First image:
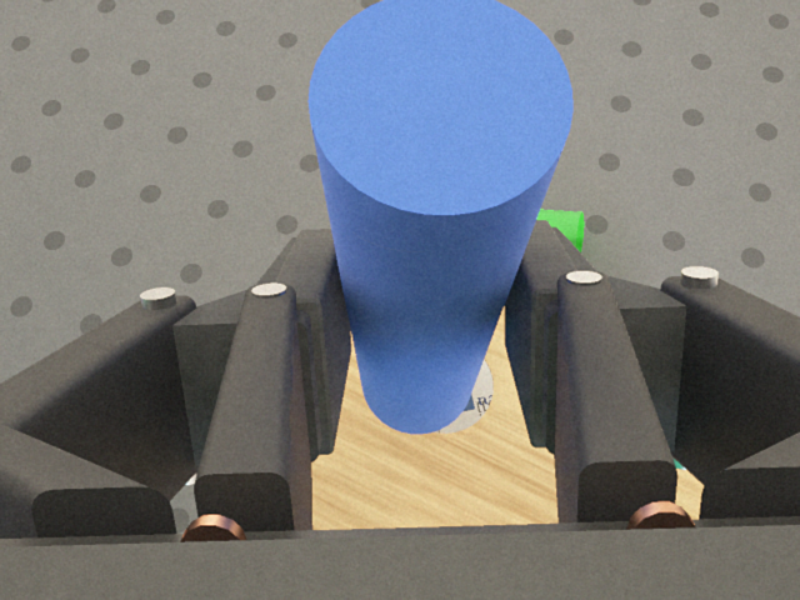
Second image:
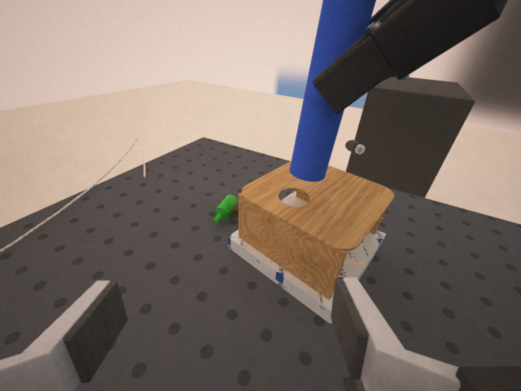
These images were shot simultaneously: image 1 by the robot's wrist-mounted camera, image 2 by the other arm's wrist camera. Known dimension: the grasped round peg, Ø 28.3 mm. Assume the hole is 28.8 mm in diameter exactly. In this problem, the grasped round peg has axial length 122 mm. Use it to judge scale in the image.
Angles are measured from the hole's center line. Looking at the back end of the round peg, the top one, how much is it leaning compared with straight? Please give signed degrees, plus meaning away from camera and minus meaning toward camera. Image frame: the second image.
+2°
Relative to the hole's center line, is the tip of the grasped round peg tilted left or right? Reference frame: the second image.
left
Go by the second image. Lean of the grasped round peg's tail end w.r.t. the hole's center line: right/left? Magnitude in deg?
3° right
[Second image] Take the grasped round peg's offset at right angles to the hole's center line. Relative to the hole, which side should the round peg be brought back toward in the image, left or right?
Left
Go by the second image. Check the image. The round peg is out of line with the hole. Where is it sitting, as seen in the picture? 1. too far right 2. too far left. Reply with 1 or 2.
1
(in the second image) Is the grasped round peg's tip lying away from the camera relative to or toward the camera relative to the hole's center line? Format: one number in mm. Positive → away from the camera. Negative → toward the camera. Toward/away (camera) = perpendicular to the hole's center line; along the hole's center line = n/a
-7.4
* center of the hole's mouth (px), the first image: [444, 383]
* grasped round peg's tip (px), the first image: [417, 378]
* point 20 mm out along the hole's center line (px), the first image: [444, 361]
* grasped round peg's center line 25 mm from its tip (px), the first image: [419, 351]
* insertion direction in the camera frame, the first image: [0.04, 0.40, 0.92]
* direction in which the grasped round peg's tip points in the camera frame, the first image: [0.00, 0.35, 0.94]
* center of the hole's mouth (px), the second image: [294, 195]
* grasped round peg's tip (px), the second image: [307, 172]
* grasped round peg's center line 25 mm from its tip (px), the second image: [314, 142]
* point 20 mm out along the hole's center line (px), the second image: [297, 176]
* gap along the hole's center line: 28.3 mm
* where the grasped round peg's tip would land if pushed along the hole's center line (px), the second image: [301, 201]
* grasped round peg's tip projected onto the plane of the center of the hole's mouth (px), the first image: [419, 408]
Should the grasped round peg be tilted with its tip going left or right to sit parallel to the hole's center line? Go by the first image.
right
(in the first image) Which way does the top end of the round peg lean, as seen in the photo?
Right
